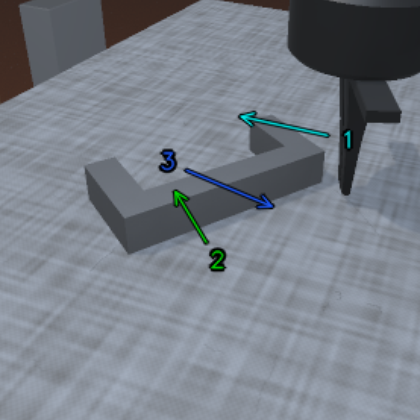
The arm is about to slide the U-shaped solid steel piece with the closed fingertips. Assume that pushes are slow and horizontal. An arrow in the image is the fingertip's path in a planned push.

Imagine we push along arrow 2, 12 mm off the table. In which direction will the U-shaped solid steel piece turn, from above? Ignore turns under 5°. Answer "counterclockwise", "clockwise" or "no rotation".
clockwise
